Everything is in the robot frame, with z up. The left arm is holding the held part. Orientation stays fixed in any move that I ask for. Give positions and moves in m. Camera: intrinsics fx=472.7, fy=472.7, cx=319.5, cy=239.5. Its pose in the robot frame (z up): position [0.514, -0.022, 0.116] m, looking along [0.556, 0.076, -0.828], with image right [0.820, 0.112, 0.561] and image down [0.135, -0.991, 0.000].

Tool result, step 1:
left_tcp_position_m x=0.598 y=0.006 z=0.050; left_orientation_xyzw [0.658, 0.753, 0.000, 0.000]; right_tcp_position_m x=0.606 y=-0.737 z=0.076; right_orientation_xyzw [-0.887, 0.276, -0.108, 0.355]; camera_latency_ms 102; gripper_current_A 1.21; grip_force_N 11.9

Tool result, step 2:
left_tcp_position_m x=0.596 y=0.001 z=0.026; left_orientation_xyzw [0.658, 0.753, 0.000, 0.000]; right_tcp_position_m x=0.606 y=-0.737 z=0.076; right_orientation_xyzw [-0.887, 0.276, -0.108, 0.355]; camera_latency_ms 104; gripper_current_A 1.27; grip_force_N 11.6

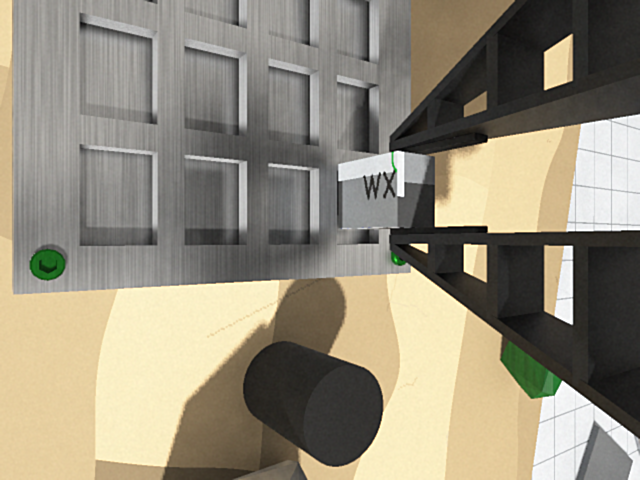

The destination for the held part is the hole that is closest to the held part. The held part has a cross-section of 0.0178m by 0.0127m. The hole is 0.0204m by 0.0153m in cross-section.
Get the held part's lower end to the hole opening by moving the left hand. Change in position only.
x=0.001 y=-0.003 z=0.000

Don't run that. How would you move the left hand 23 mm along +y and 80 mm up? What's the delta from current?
x=0.000 y=0.023 z=0.080
